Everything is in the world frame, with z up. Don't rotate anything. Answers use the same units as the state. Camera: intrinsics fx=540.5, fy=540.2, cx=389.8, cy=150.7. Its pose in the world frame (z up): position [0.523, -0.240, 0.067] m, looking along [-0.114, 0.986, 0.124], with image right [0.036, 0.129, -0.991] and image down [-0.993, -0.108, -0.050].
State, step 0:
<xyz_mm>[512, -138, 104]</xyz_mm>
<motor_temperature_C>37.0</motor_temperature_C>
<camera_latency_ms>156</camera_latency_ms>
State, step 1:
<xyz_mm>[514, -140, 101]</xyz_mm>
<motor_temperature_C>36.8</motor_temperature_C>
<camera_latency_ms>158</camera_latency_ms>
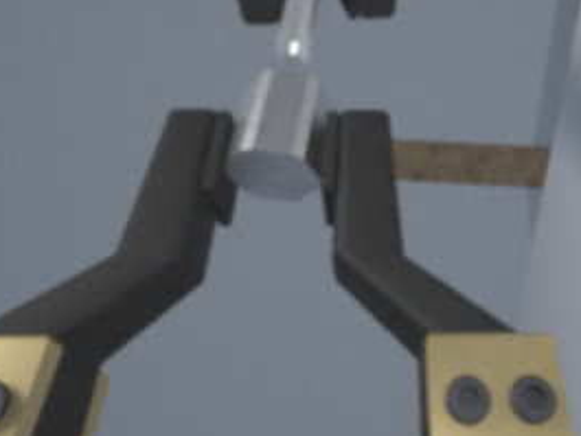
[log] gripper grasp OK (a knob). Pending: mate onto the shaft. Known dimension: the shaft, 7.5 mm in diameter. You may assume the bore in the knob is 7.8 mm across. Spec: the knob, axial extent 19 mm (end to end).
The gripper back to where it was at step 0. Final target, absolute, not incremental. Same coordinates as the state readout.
[512, -138, 104]
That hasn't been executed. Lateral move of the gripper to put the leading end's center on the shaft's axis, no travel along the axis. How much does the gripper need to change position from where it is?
[0, 0, 1]
